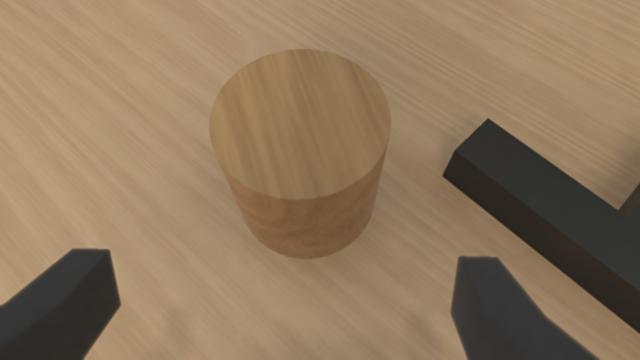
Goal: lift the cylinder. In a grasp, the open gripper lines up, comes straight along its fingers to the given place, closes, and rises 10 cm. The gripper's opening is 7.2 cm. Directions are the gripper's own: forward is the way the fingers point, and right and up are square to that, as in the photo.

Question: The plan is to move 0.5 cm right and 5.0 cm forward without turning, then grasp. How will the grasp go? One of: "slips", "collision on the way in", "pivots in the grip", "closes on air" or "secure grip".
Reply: secure grip

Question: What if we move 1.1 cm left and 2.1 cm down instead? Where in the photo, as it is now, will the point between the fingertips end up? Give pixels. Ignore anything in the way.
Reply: (240, 355)
